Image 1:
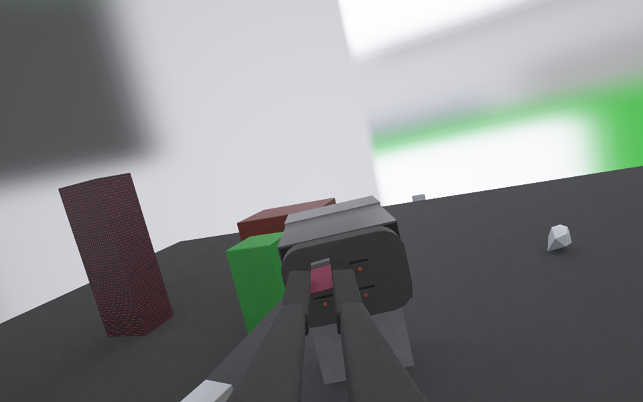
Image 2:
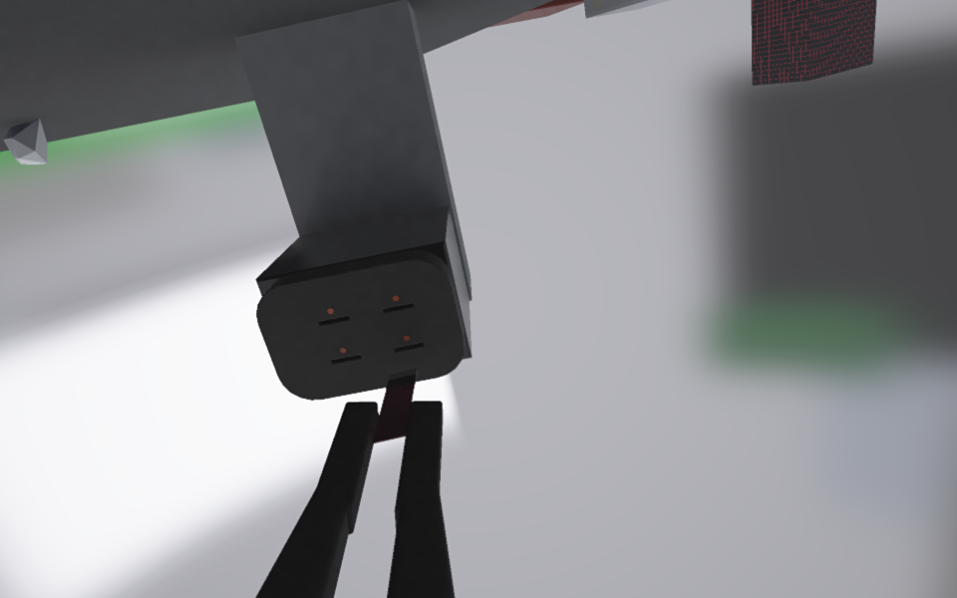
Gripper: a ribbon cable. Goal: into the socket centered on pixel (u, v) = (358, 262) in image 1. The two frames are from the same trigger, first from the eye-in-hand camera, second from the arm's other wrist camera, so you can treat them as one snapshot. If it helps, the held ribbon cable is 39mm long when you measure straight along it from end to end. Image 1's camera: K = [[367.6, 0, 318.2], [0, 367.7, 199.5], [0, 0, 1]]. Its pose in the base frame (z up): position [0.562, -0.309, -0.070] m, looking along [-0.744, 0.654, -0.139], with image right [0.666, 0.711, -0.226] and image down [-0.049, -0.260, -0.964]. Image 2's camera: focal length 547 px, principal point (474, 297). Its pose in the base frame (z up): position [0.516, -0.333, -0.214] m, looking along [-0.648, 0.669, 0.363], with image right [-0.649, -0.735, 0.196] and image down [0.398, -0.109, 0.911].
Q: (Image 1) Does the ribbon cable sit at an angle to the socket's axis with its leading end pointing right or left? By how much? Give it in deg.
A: left, 0.6 deg
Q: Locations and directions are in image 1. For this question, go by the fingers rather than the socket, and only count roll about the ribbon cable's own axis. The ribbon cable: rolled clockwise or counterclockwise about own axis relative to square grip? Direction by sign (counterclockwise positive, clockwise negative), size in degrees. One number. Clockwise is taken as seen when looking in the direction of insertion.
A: 14.7
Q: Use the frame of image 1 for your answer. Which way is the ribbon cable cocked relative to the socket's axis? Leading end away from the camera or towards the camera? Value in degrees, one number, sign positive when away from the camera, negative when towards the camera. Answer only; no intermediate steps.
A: -0.8
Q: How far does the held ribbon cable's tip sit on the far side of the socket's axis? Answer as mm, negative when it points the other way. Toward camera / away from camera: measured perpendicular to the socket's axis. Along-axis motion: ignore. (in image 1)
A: -6
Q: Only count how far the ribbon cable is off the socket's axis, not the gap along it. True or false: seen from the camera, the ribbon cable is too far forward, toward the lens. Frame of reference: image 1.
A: True
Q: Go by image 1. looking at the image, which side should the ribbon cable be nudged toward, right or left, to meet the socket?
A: right
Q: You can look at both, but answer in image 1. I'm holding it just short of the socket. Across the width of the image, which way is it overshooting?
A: To the left.
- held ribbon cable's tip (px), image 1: (320, 261)
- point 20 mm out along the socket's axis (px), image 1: (363, 274)
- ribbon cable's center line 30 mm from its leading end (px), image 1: (321, 282)
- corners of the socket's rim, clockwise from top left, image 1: (348, 262), (367, 258), (368, 261), (349, 265)
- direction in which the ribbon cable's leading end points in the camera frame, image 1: [-0.02, -0.15, 0.99]
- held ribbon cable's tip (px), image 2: (403, 372)
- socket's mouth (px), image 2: (346, 359)
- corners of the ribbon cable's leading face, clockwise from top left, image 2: (389, 374), (417, 368), (417, 370), (390, 376)
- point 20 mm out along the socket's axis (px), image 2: (334, 389)
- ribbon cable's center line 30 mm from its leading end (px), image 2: (392, 421)
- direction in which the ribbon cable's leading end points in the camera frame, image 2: [-0.01, -0.35, 0.94]
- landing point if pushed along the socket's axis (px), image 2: (405, 365)
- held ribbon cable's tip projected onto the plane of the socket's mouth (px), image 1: (320, 258)
